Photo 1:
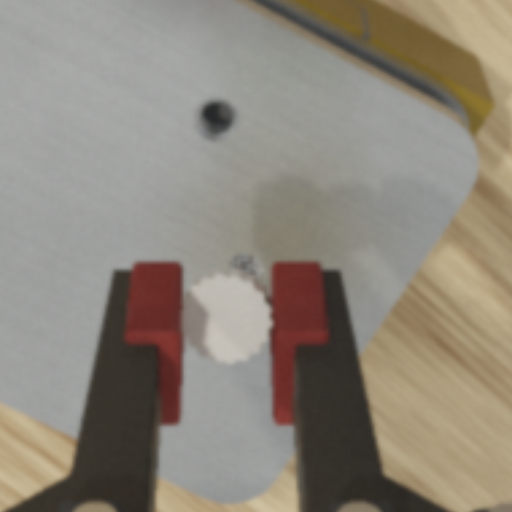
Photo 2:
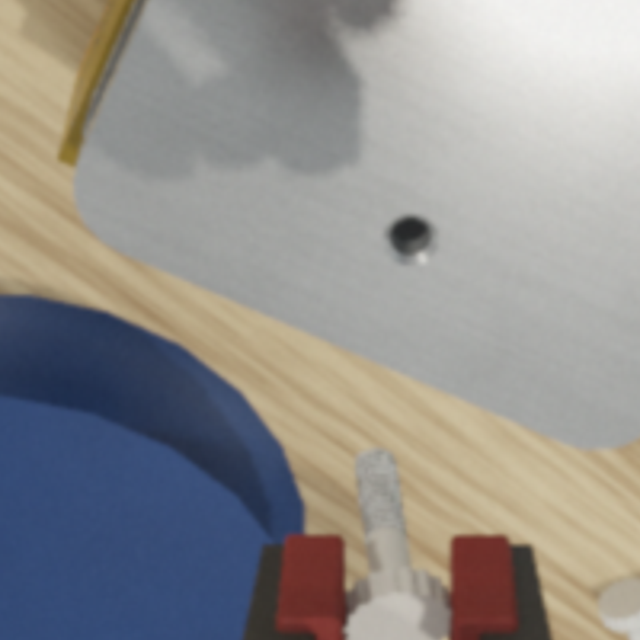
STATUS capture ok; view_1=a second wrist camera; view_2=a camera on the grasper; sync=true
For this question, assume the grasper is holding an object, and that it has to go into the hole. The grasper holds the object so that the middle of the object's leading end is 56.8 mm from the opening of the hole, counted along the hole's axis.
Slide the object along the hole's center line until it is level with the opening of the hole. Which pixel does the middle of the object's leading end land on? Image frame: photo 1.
(255, 131)
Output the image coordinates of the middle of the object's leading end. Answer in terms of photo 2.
(374, 461)
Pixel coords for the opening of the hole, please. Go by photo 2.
(410, 240)
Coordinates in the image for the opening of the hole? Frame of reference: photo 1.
(216, 120)
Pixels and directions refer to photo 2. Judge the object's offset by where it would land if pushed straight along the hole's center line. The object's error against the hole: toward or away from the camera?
Toward
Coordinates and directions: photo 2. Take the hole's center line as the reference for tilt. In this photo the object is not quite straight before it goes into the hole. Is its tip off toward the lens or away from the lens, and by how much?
Toward the lens, 11°
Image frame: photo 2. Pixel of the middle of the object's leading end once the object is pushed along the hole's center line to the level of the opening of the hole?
(361, 228)
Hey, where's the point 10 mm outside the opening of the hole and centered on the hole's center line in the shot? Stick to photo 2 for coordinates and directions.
(414, 275)
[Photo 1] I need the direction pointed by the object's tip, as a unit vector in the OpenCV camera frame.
[0.12, -0.30, 0.95]
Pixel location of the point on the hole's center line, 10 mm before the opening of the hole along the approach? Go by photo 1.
(213, 139)
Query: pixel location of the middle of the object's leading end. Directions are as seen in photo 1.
(245, 268)
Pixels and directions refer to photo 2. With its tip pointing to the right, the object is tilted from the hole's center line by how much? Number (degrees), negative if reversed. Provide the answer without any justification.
-3
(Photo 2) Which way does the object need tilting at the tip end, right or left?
Right
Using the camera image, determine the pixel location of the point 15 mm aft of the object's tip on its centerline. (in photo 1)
(234, 297)
